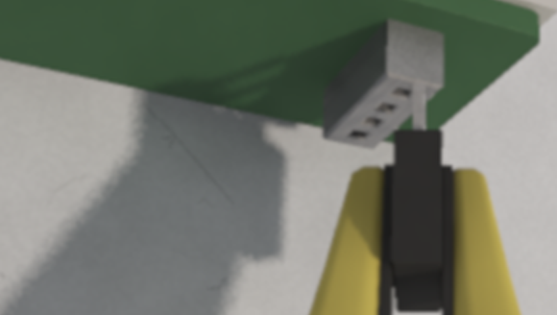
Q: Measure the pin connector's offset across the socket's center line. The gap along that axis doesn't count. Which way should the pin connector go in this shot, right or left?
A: It should go left.
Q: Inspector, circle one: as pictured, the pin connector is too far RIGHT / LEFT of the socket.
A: Right
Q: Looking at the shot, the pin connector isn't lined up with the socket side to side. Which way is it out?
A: Right
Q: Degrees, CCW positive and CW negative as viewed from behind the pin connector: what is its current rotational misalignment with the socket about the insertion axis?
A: 26°
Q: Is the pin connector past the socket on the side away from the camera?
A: No
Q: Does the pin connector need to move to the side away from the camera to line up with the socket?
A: Yes
